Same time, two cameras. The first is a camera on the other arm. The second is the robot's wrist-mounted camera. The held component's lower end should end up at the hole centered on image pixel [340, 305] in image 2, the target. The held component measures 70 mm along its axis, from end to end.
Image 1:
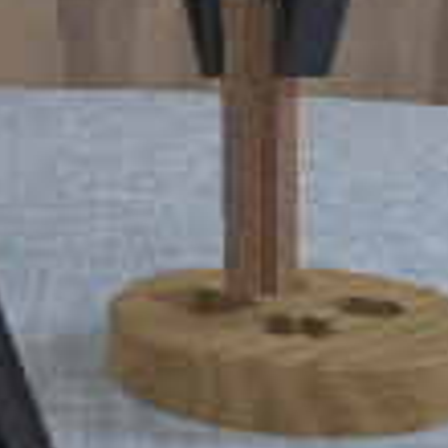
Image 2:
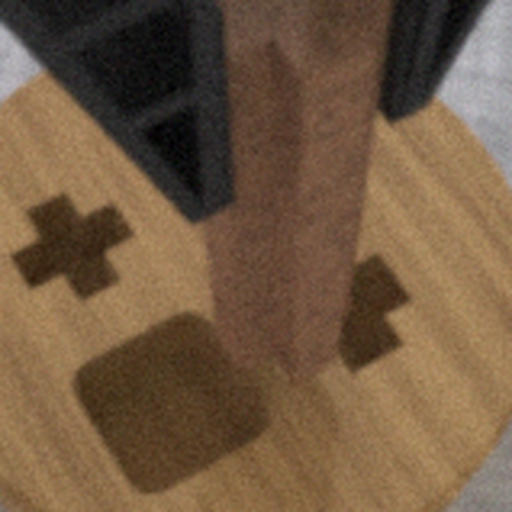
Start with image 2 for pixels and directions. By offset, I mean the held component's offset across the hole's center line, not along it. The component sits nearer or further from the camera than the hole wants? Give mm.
Nearer, 8.1 mm.
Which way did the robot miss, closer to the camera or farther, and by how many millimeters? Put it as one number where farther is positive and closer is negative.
-8.1 mm
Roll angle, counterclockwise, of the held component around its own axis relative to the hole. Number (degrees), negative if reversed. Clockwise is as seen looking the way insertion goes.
-2
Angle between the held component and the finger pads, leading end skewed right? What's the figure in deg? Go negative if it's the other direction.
0
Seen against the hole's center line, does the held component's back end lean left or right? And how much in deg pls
left, 4°
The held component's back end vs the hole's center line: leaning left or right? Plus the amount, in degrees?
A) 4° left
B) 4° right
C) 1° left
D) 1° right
A
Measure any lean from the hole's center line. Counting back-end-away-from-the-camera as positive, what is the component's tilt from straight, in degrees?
-3 degrees
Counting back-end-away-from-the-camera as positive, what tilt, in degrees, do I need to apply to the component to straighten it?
3 degrees
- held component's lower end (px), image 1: (259, 290)
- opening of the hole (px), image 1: (295, 325)
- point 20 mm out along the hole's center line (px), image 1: (301, 241)
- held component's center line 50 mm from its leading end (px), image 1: (259, 78)
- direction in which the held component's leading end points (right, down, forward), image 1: [0.00, 0.93, 0.36]
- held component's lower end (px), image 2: (282, 324)
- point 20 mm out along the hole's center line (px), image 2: (359, 237)
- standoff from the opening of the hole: 6.2 mm
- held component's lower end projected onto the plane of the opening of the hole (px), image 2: (279, 343)
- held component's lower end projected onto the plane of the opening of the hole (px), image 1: (258, 315)
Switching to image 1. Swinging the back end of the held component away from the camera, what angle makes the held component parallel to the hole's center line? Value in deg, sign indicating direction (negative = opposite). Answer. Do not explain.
-3
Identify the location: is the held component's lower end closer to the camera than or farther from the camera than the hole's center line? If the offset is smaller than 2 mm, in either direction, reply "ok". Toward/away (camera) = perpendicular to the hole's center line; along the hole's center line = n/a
farther
